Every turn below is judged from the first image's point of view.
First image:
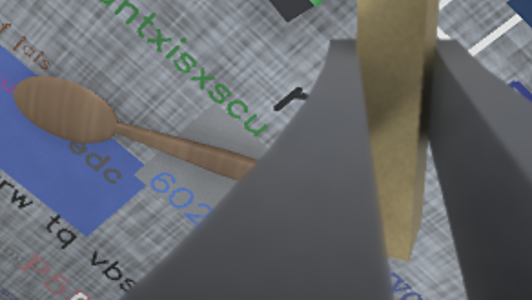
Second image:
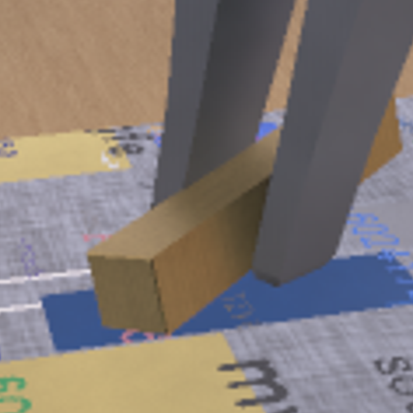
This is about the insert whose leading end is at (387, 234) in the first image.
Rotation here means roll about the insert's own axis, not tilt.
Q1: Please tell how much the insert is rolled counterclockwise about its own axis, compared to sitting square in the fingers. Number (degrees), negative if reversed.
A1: -19

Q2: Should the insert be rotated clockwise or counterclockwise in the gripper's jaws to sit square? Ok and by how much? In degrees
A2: 19° counterclockwise

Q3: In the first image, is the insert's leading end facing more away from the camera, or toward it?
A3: away
